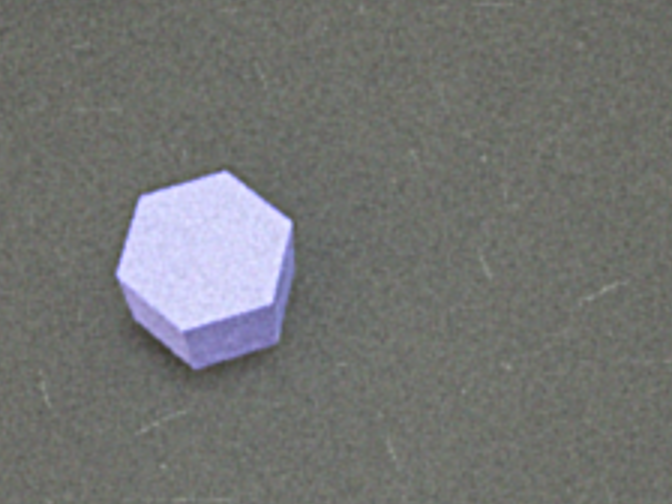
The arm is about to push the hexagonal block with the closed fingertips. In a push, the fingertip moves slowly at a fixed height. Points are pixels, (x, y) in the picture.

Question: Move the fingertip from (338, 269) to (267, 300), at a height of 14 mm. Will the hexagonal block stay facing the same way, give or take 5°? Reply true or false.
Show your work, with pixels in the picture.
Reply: In the picture, it goes mostly left.
The center of mass is at (210, 271).
The push's line passes below the center of mass.
Pushing left, below the center of mass, turns it clockwise.
Answer: false
